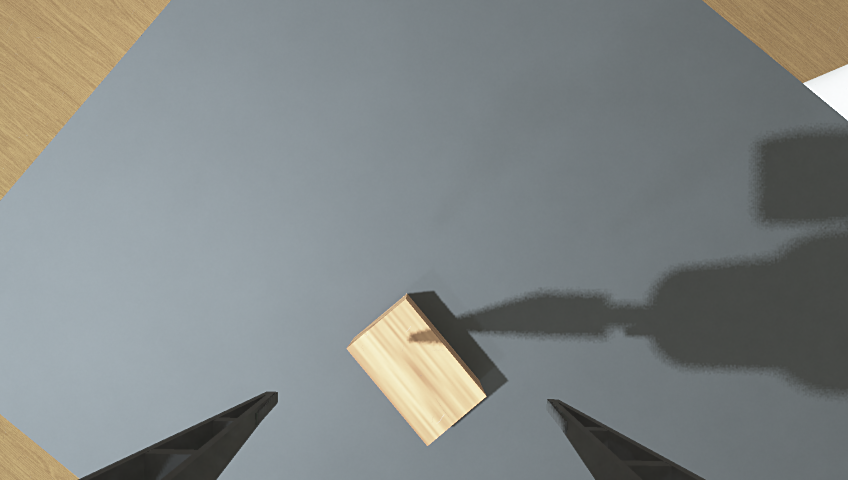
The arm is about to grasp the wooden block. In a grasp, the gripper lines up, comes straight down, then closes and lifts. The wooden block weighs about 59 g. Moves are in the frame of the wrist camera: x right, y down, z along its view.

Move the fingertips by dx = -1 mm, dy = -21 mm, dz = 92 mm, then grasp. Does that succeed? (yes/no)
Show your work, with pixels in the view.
Open fingertips: (331, 305) and (498, 310)
Their height above the table: 15 mm
Way in: clear.
The fingers overlap it by 12 mm from their tips.
They meet a corner or a slope.
That's too steep for friction to hold.
Answer: no
